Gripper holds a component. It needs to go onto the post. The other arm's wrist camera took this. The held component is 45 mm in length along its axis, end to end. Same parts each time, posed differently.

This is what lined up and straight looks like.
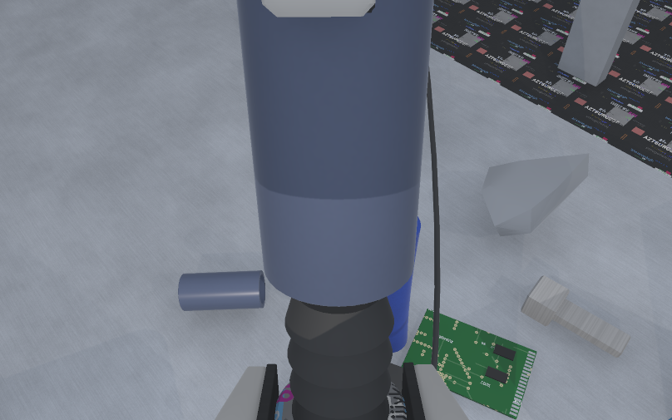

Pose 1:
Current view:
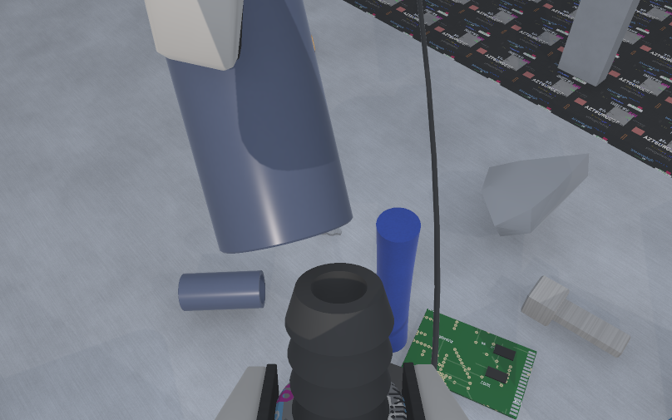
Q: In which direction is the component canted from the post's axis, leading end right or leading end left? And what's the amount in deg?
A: right, 11 degrees

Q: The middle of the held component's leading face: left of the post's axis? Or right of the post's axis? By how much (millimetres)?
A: left, 7.6 mm
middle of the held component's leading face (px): [287, 234]
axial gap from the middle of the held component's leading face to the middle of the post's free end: 4.4 mm

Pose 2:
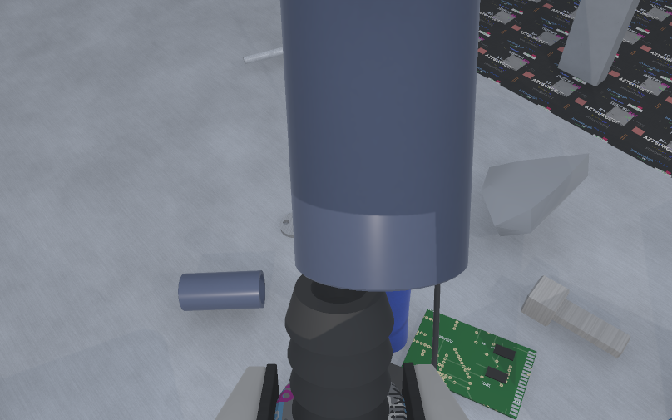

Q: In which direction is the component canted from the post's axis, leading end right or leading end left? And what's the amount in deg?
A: right, 2 degrees

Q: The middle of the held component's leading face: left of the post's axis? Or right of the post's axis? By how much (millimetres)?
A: right, 5.7 mm
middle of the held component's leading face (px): [380, 260]
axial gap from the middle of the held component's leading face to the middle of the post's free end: 9.5 mm

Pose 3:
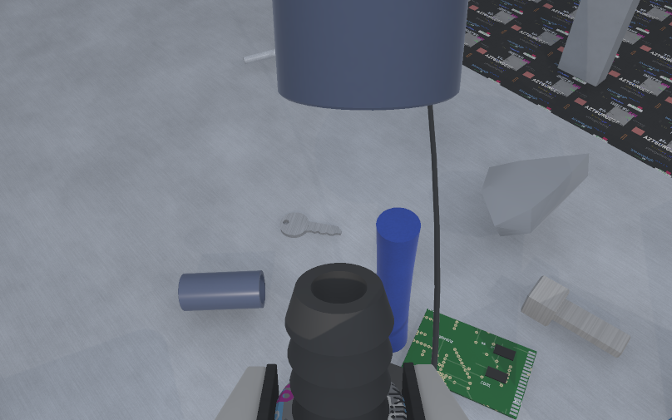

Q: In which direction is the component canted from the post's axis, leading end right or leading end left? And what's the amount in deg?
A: 0 degrees

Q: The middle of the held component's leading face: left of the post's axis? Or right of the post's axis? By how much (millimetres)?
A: right, 3.8 mm
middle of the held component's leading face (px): [367, 90]
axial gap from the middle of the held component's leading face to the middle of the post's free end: 29.0 mm

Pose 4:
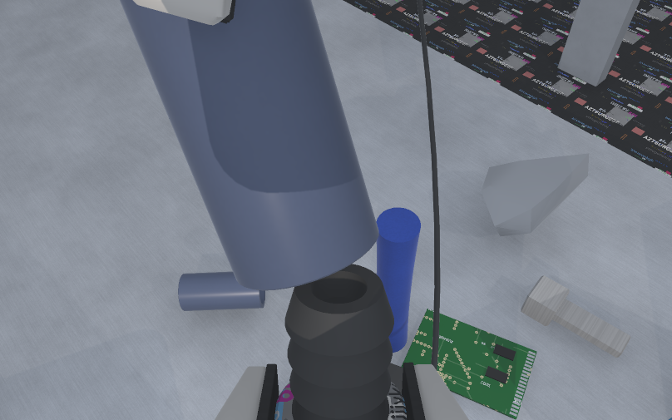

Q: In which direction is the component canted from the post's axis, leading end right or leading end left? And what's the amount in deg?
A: right, 16 degrees

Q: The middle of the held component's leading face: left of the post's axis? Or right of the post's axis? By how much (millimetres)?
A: left, 4.5 mm
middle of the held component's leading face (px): [307, 253]
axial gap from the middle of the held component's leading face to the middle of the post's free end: 5.6 mm
